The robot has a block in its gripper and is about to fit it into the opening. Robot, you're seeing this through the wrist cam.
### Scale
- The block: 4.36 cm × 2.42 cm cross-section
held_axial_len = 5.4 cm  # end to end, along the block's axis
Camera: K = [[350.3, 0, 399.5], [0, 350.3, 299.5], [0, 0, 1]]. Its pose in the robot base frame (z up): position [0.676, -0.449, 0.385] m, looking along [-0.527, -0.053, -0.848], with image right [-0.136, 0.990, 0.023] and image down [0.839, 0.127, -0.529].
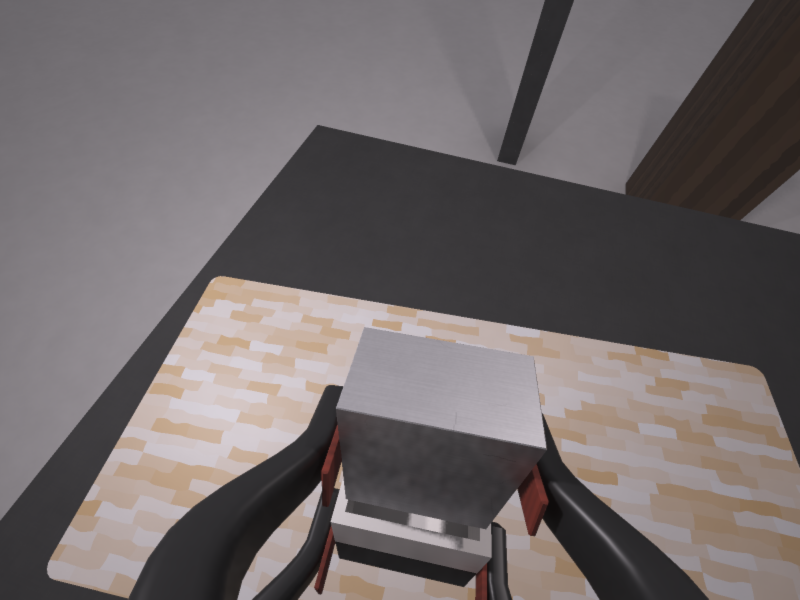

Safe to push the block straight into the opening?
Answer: Yes. It's lined up and straight, so guide it straight in.
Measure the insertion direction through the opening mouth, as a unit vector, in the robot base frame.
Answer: [0.28, 0.00, -0.96]
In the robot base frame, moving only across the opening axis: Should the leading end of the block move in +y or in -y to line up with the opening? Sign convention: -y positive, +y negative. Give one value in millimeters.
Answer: 0.2
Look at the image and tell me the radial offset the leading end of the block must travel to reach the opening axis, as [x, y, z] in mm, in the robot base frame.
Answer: [0.0, -0.2, 0.0]
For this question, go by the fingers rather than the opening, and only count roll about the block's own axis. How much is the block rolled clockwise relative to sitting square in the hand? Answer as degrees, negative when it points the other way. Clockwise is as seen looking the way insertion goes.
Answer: 3.6
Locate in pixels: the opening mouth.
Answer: (416, 486)
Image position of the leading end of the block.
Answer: (419, 474)
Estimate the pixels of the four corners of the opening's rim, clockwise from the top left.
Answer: (363, 440), (480, 463), (479, 541), (344, 511)
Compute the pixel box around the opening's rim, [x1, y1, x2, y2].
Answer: [344, 440, 480, 541]
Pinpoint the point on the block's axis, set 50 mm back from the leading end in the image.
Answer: (441, 388)
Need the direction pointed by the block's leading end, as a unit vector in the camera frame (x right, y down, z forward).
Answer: [-0.06, 0.74, 0.67]
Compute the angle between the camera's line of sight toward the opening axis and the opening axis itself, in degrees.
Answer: 20.8°
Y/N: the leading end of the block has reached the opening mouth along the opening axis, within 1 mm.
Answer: no
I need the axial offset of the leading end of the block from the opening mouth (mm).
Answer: 10.3 mm
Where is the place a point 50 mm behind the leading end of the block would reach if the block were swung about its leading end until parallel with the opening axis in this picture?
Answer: (440, 387)
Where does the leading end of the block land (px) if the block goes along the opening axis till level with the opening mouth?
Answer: (416, 486)
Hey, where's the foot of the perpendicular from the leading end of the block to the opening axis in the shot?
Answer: (419, 474)
